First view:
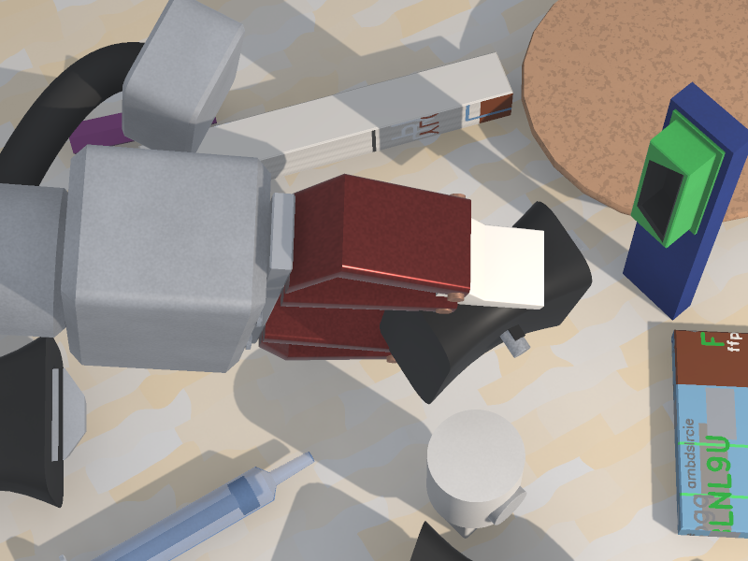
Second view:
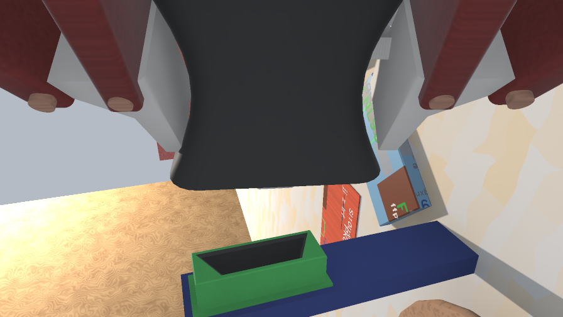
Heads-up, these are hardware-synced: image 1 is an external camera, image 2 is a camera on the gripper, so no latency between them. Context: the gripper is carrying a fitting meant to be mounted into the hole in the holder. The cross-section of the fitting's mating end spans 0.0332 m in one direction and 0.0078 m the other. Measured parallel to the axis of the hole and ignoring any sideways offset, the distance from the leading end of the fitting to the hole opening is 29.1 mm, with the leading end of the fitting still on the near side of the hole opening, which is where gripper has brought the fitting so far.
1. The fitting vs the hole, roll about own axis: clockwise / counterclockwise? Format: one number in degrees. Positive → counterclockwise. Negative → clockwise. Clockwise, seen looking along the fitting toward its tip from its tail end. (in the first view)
-11.5

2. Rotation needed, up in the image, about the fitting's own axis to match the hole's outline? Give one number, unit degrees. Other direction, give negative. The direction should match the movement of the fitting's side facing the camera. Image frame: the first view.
11.5

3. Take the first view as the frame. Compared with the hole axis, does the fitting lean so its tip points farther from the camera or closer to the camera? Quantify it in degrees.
Closer, 1.7°

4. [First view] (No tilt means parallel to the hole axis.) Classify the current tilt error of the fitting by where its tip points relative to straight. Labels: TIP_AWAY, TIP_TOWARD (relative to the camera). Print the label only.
TIP_TOWARD

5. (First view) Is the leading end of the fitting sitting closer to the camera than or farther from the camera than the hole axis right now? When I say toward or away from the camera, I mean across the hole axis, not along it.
Farther

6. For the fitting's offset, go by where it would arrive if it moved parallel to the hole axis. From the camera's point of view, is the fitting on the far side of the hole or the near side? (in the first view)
The far side

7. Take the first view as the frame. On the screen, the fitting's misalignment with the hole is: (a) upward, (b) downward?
(a) upward

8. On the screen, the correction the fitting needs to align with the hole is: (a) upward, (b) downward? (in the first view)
(b) downward

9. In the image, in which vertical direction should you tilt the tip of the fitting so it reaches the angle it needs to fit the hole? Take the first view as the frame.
Up

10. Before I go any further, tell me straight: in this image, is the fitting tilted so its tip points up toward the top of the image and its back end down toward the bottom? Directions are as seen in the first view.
No
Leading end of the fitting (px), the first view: (575, 249)
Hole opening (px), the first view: (657, 196)
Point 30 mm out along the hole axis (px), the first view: (587, 254)
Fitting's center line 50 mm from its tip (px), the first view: (438, 331)
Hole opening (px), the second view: (258, 254)
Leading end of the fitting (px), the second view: (274, 185)
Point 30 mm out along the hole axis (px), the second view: (255, 177)
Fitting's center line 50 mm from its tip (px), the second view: (277, 13)
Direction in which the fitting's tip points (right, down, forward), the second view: [-0.02, 0.84, 0.54]
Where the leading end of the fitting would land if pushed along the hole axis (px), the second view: (276, 260)
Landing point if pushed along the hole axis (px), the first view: (643, 194)
